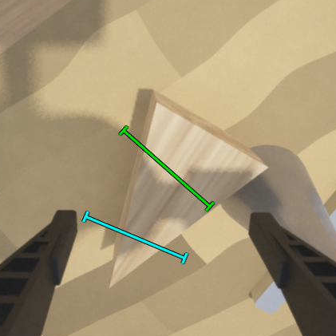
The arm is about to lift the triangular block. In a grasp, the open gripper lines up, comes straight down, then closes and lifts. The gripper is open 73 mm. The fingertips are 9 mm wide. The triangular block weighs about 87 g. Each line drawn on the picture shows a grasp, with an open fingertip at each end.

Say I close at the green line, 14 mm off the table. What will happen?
It's held firmly, and lifts cleanly.
